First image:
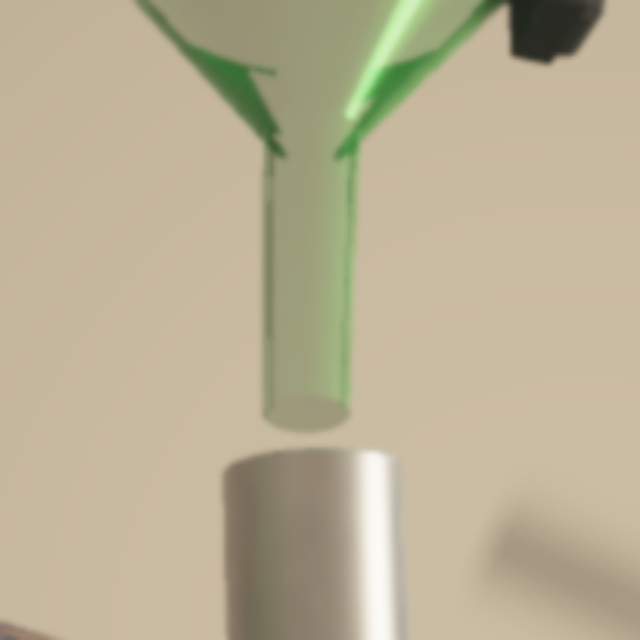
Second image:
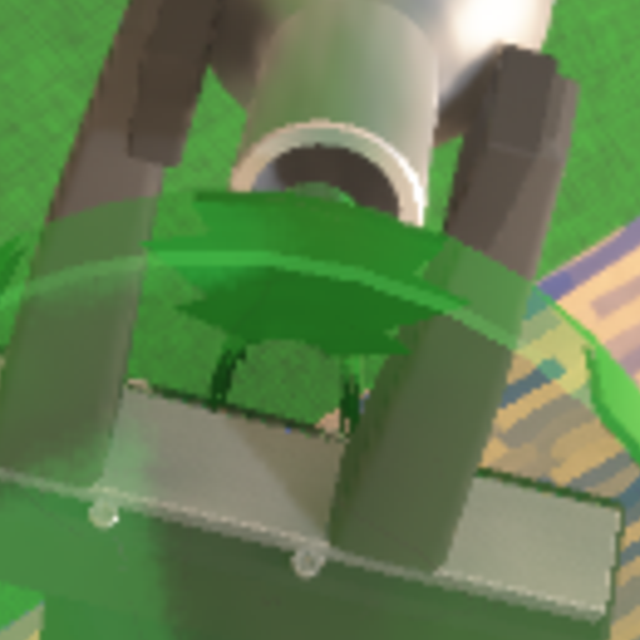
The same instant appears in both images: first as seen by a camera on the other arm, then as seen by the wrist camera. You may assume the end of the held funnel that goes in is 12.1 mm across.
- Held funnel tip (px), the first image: [306, 414]
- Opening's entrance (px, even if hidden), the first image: [312, 467]
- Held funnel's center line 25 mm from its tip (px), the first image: [309, 229]
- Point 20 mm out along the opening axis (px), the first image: [310, 294]
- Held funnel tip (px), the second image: [313, 230]
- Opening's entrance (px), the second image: [323, 210]
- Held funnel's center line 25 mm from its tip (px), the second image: [296, 331]
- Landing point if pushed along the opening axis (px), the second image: [320, 196]
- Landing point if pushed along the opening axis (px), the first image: [307, 470]
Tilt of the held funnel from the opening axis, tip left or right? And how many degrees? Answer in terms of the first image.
1° left
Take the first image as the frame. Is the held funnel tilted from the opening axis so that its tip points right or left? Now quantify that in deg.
1° left
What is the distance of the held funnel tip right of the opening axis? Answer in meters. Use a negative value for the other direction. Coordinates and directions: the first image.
-0.0005
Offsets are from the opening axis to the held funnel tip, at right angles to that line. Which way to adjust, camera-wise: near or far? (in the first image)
Near.
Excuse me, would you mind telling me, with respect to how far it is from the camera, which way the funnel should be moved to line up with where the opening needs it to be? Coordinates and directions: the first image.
Nearer the camera
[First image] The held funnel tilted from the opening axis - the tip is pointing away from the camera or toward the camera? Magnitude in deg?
12° toward
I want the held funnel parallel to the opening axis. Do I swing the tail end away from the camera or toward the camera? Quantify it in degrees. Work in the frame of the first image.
12° toward
